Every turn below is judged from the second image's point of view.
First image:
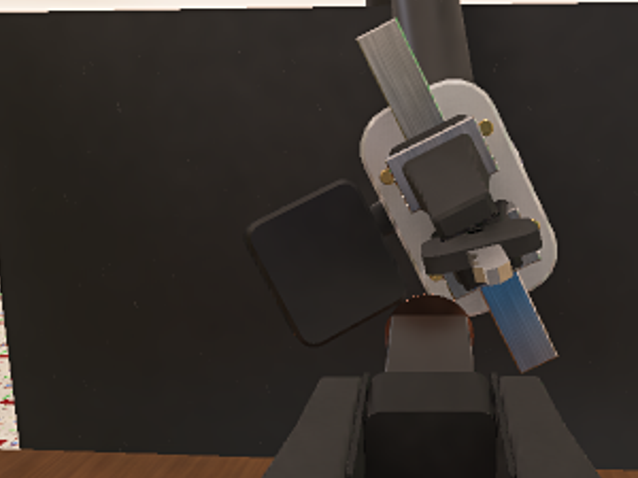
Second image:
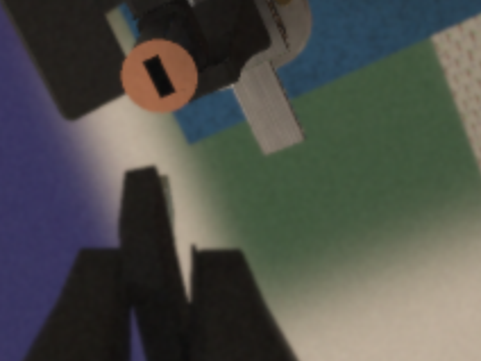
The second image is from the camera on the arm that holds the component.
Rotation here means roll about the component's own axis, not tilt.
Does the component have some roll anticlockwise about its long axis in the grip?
Yes
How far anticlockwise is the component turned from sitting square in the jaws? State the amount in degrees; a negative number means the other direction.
13
